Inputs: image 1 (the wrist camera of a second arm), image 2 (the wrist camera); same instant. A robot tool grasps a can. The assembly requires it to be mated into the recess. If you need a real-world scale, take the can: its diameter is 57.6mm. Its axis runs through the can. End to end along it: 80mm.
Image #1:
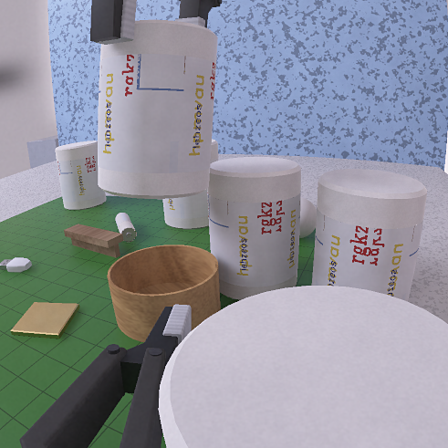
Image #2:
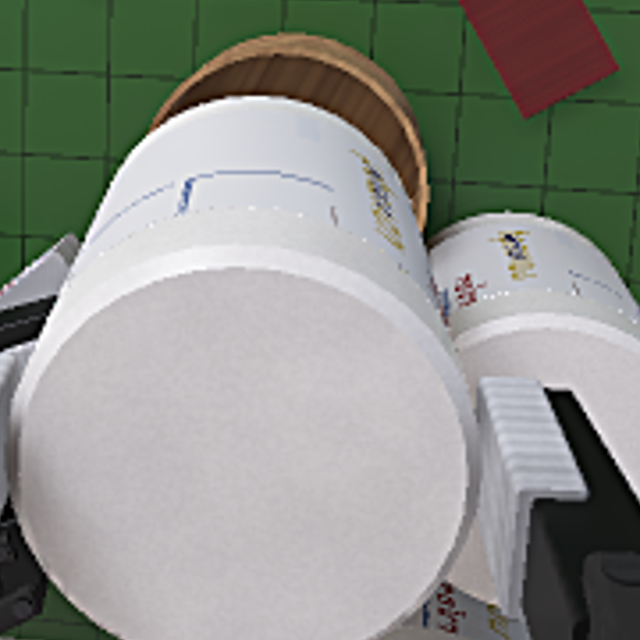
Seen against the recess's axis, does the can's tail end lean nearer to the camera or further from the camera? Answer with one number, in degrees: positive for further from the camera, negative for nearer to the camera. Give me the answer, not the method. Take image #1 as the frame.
1
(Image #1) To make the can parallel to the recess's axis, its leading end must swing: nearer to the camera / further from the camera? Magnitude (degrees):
1° further
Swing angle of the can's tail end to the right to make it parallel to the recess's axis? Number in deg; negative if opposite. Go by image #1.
-7
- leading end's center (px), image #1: (153, 186)
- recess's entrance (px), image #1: (162, 266)
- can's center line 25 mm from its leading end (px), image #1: (154, 139)
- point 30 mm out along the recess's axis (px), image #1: (156, 216)
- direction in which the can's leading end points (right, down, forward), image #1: [-0.06, 0.94, 0.35]
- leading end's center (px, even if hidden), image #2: (256, 248)
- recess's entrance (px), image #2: (280, 192)
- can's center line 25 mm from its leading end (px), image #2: (253, 301)
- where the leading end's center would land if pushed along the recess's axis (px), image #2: (280, 192)
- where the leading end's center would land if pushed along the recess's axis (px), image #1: (162, 266)
